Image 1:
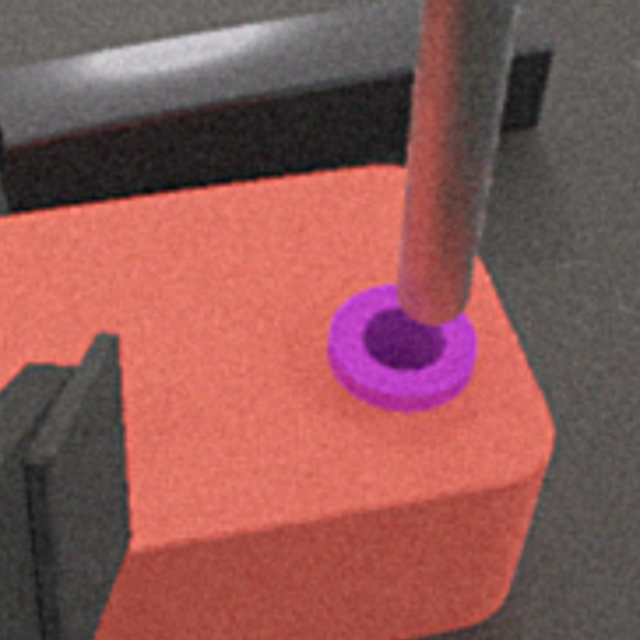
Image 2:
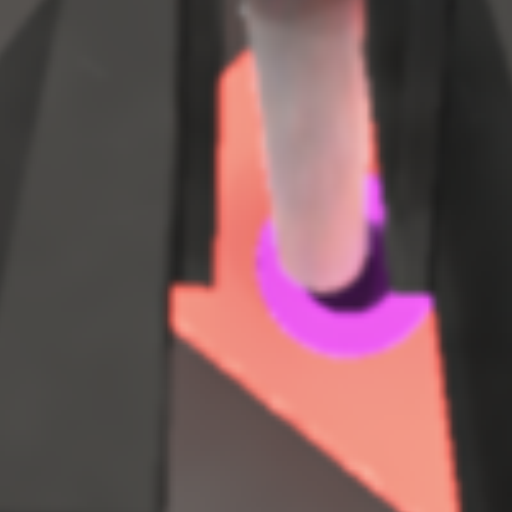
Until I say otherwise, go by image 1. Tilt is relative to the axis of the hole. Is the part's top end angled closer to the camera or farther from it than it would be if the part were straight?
It's angled closer to the camera.
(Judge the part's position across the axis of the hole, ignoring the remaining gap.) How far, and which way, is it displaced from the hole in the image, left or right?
3 mm right
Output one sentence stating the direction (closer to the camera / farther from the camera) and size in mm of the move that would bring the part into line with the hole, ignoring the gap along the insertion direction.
Move it 3 mm farther from the camera.
